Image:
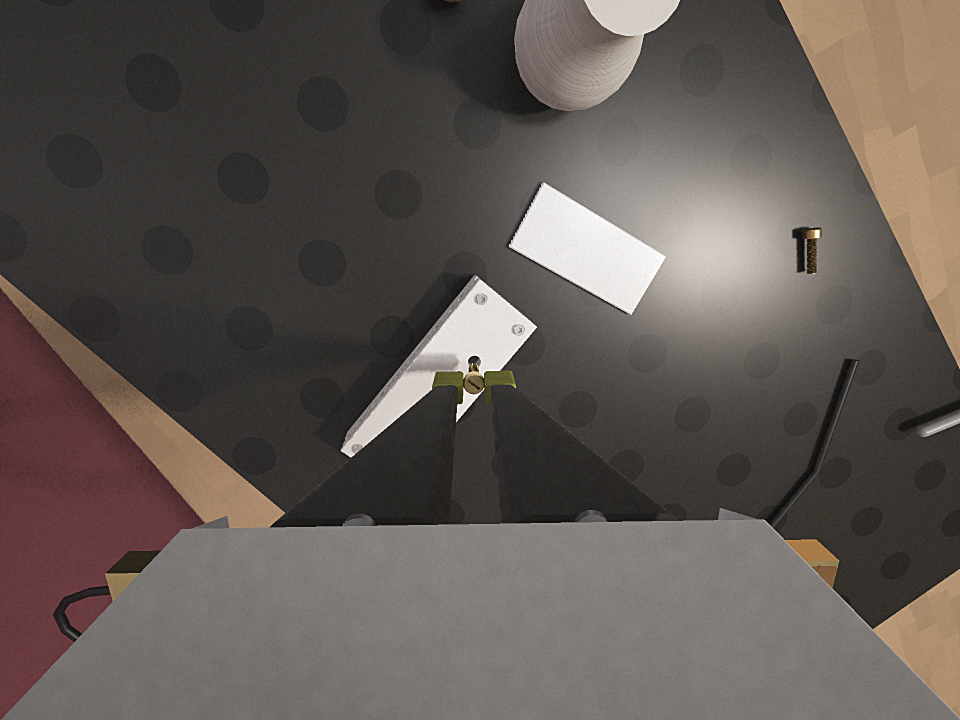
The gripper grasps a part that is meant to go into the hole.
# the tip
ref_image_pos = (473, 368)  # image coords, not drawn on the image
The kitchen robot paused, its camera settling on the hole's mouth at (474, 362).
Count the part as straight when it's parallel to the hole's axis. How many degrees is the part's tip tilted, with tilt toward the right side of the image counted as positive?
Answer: 5°
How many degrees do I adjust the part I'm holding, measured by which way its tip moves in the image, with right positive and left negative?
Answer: -5°
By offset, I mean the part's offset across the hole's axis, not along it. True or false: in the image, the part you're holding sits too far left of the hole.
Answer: True
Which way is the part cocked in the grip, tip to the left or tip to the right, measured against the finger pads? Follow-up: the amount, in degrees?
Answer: 0°
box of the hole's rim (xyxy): [467, 355, 481, 368]
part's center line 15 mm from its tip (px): (473, 380)
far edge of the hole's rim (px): (476, 368)
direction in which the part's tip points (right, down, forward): [-0.02, -0.28, 0.96]
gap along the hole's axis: 8.9 mm
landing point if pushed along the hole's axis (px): (471, 361)
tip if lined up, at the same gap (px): (476, 368)
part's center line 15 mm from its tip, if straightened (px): (477, 380)
